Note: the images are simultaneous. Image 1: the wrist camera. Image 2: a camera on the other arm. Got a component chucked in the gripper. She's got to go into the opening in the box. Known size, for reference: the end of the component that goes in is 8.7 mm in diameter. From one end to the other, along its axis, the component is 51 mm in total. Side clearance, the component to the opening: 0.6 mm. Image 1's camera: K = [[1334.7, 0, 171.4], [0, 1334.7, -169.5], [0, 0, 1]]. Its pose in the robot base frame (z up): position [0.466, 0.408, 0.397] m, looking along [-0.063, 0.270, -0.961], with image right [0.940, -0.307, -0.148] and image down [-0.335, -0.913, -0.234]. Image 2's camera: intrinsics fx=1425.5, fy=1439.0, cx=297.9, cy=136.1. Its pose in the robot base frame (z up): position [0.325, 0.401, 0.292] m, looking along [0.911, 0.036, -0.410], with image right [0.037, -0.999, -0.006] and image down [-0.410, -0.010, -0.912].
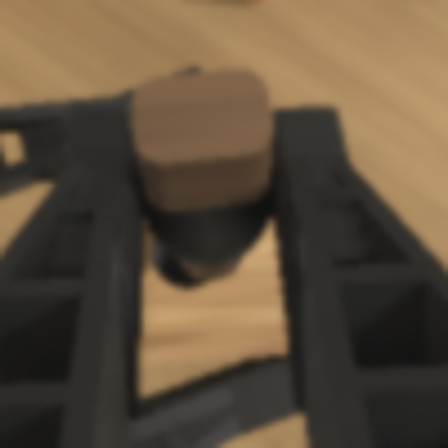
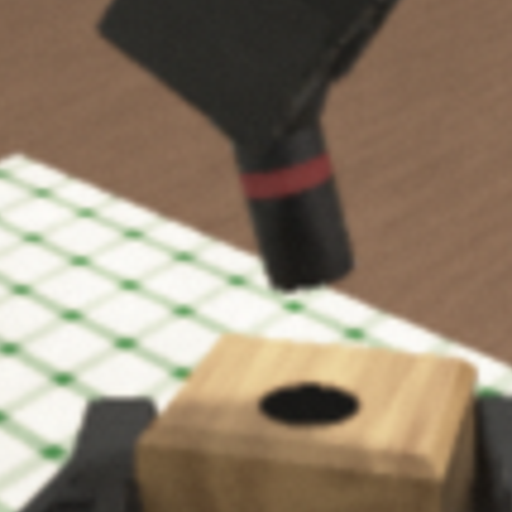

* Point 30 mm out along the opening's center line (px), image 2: [310, 94]

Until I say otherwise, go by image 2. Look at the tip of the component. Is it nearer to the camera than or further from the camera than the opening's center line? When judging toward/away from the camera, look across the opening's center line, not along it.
Further
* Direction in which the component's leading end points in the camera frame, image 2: [0.24, 0.95, 0.21]
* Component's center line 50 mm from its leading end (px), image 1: [202, 117]
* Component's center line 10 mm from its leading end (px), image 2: [286, 176]
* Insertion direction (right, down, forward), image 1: [0.00, 0.28, 0.96]
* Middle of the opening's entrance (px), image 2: [309, 404]
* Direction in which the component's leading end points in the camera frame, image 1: [0.04, 0.50, 0.86]
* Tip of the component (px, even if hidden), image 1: [210, 246]
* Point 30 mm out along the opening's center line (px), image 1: [191, 255]
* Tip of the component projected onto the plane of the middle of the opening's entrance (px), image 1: [208, 244]
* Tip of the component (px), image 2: [312, 276]
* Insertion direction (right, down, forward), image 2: [0.00, 0.97, 0.26]
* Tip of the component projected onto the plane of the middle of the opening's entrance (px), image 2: [311, 391]

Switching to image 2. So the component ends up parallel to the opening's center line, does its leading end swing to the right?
No

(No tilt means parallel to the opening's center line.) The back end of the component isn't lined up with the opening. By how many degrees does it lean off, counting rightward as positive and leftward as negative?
-14°
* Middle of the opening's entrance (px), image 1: [187, 250]

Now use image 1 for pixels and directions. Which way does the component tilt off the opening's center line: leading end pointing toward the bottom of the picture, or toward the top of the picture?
Down

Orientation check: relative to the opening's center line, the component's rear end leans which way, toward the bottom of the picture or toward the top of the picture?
Up
